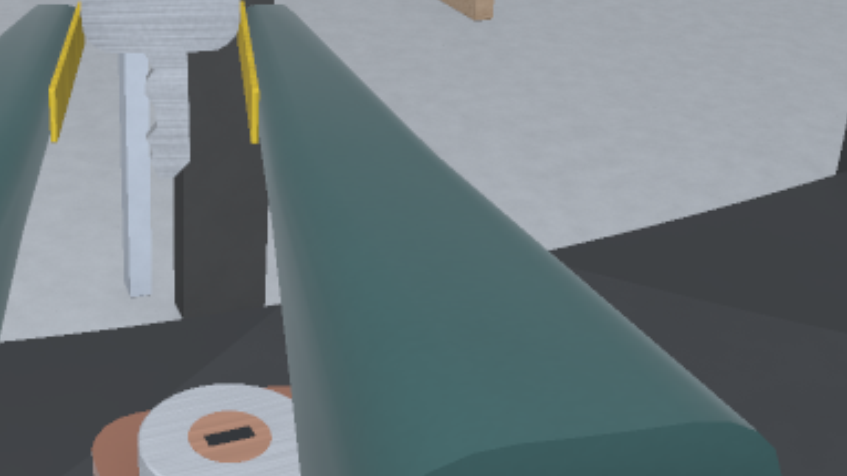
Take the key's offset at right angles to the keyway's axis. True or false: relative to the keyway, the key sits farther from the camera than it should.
True
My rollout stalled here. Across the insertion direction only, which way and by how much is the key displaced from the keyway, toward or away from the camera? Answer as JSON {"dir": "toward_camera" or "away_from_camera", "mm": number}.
{"dir": "away_from_camera", "mm": 15.2}
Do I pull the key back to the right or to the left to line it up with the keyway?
right
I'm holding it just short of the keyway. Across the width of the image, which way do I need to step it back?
To the right.
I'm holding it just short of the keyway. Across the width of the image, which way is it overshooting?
To the left.
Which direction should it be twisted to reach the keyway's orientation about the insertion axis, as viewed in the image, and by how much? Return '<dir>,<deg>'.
counterclockwise,19
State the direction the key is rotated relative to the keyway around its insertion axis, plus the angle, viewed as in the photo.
clockwise, 19°
